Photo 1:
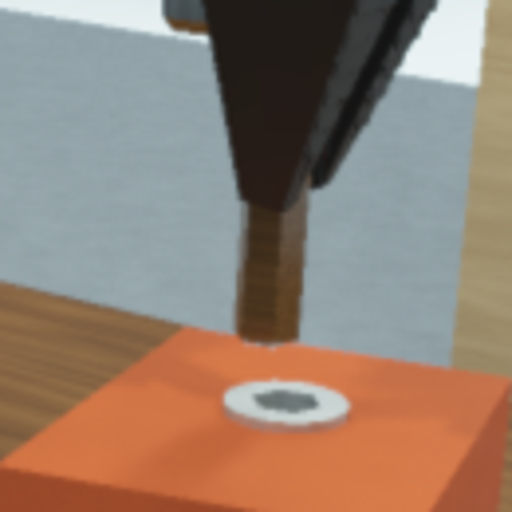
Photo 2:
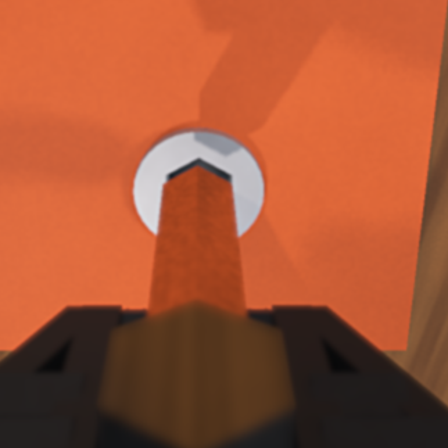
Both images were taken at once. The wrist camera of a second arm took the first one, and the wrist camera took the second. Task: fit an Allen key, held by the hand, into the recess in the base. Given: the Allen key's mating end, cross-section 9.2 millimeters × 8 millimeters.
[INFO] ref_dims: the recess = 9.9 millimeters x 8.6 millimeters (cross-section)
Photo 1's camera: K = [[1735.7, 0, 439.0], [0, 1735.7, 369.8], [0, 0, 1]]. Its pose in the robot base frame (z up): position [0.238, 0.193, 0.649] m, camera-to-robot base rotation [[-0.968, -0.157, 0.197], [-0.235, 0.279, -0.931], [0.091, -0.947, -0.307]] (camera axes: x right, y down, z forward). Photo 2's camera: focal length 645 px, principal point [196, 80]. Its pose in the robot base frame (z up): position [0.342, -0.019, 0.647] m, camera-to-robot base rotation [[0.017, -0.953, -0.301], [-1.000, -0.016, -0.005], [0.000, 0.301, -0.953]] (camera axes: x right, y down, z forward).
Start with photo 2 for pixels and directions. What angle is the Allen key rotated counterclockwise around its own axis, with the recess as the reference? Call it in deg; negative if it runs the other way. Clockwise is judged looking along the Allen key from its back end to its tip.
0

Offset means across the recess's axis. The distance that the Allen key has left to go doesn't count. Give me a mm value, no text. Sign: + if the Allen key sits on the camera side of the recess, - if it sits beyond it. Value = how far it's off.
3.4

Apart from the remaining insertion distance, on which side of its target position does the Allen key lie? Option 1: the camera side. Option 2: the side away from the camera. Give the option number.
1

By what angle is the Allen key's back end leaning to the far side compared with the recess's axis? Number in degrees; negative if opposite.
0

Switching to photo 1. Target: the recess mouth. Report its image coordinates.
[286, 401]

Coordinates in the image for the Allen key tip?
[265, 338]

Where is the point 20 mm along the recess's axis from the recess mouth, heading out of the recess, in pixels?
[296, 258]

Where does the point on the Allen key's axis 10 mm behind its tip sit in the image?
[270, 267]

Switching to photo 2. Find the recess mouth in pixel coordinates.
[198, 192]

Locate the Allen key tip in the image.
[197, 199]

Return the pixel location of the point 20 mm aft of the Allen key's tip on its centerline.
[197, 311]

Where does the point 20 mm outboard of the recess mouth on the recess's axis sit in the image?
[199, 285]

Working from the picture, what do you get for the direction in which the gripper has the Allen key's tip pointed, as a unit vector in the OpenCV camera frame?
[0.00, -0.30, 0.95]

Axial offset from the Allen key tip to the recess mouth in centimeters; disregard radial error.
0.84 cm

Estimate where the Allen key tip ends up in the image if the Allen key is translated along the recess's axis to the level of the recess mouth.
[197, 168]

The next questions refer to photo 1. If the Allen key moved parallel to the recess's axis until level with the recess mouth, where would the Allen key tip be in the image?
[262, 397]
